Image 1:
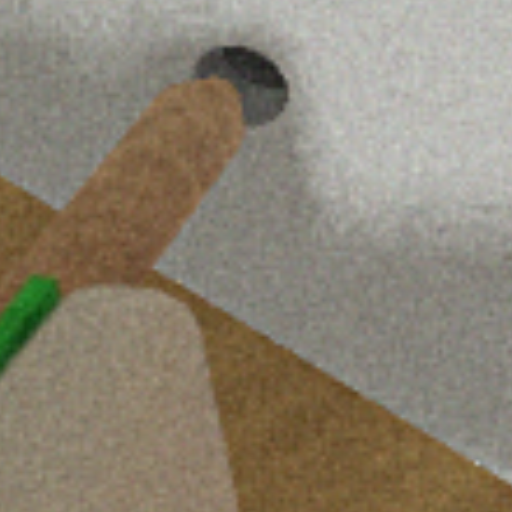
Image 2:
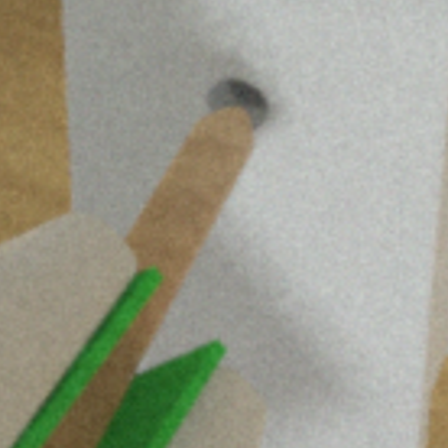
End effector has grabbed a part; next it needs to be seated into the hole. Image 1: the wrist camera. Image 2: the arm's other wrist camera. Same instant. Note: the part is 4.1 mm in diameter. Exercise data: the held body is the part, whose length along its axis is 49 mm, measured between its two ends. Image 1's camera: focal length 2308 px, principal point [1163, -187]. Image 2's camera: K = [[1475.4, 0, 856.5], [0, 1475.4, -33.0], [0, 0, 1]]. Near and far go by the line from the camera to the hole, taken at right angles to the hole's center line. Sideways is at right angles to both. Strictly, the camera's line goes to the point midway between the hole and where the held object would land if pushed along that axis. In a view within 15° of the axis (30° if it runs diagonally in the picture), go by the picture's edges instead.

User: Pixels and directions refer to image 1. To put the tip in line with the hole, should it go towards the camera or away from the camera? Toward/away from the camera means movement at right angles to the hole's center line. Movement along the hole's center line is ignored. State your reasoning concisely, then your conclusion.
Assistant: Image 1: tip at [216, 97], hole at [240, 86]
Image 2: tip at [234, 118], hole at [237, 105]
Let g be the gap along the axis, d the offset away from image 1's camera, and s the offset to the right in image 1
s ≈ -0.5 mm
In image 1 it looks 0.9 mm out along the axis: 0.64 g + 0.77 d = 0.9
In image 2 it looks 0.4 mm across the axis (right is positive): -0.86 d + 0.51 s = 0.4
Solving: g = 2.3 mm, d = -0.8 mm
Answer: away

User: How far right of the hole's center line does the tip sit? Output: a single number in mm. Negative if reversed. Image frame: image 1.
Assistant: -0.5

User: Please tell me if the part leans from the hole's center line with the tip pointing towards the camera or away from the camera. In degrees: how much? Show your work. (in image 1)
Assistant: If it were straight, the part would be seen about 40° from end-on
It's seen about 34° from end-on
Its tail end leans 40 - 34 = 6° towards the camera, so its tip points away from the camera
Answer: 6 degrees away
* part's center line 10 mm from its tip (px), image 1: [127, 213]
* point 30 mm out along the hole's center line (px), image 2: [1, 405]
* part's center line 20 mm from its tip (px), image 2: [127, 306]
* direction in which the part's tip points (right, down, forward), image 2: [-0.07, -0.44, 0.89]
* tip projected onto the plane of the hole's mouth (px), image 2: [248, 101]
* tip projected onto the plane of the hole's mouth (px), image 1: [238, 69]

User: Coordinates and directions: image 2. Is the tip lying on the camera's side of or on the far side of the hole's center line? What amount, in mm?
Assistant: 0.9 mm to the camera's side
